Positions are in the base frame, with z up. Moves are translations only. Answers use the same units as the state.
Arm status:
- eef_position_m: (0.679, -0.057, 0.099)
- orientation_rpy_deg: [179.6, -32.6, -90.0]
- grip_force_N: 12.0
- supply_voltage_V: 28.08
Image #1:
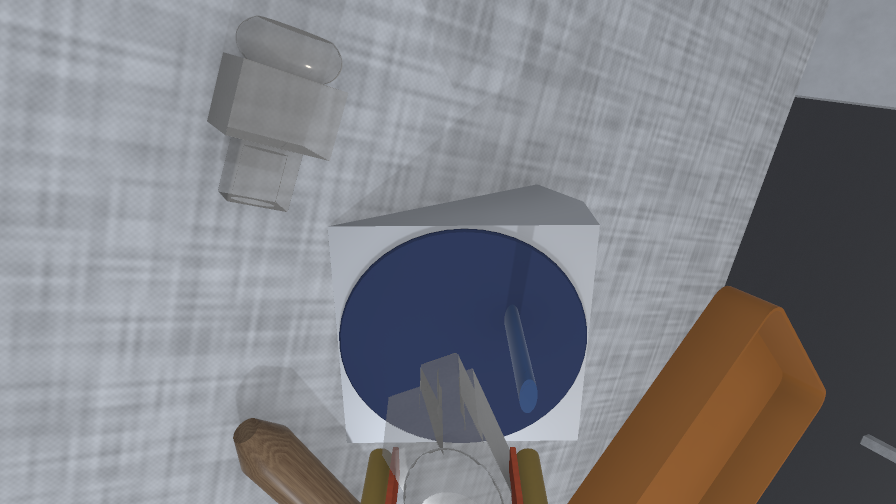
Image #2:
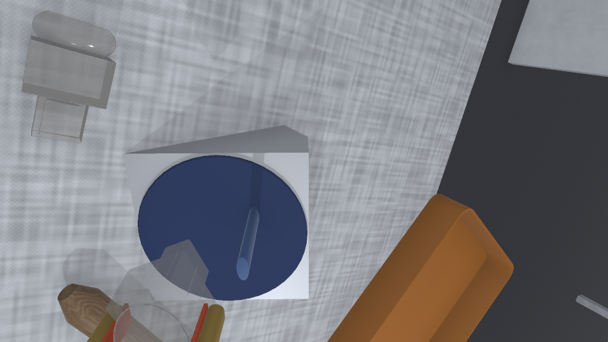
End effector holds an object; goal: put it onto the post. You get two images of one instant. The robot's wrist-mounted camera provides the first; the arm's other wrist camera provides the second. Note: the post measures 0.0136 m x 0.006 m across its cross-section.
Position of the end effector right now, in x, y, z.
(0.679, -0.057, 0.099)
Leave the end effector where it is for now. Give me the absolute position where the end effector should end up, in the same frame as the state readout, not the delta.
(0.679, -0.057, 0.099)
